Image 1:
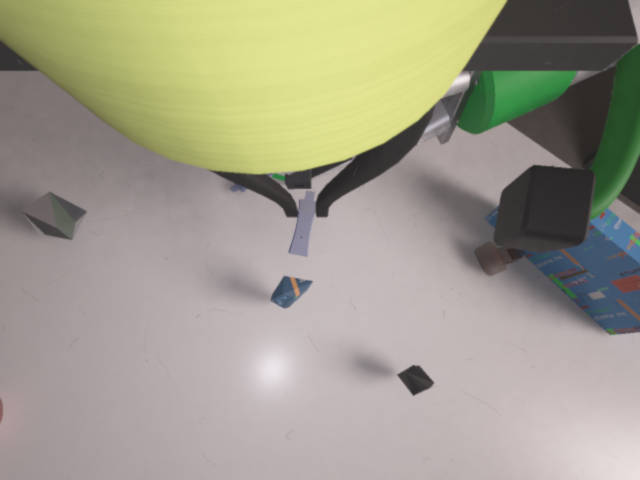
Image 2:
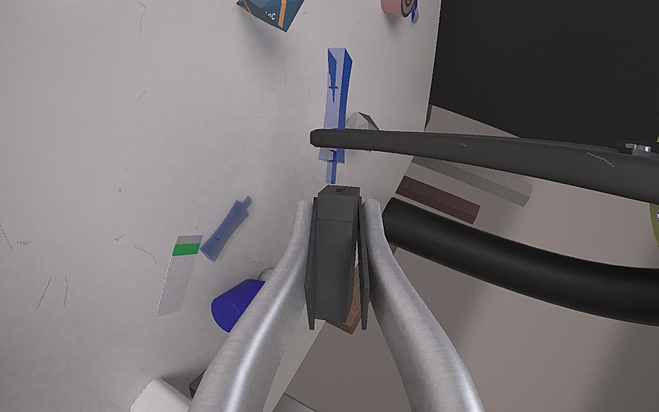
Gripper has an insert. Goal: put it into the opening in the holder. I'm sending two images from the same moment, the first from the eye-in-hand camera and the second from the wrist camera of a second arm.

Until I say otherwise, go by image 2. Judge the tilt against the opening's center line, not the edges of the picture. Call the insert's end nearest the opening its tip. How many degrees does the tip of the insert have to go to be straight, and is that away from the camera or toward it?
10°, away from the camera
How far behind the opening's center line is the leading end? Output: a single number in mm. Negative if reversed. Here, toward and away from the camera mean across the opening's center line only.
-7
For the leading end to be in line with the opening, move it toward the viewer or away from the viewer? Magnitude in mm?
away, 7 mm
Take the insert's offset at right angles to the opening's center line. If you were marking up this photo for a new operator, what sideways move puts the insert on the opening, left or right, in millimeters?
Right, 3 mm
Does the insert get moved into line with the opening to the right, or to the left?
right
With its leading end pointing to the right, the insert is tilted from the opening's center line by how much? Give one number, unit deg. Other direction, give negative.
-2
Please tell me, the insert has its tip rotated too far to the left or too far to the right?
Too far to the left.
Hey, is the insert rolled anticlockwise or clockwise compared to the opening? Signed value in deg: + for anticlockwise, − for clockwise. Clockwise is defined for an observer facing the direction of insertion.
-4
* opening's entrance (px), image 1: (298, 185)
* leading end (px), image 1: (310, 191)
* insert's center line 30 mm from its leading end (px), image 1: (300, 240)
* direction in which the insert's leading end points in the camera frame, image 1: [0.18, -0.97, 0.18]
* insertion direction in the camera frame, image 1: [0.00, -0.98, 0.19]
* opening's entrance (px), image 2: (340, 190)
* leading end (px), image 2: (330, 183)
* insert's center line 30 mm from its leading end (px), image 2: (338, 81)
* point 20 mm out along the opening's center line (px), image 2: (343, 124)
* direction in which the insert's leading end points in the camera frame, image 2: [-0.08, 0.99, 0.06]
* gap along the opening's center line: 3 mm
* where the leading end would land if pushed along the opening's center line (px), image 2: (329, 194)
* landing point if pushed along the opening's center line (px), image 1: (310, 186)
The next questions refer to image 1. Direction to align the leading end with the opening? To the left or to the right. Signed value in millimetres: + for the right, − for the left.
-7
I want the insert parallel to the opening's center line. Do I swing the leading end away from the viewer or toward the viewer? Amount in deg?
away, 1 degree
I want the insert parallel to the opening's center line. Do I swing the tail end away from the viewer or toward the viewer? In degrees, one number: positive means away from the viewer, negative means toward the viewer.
-1
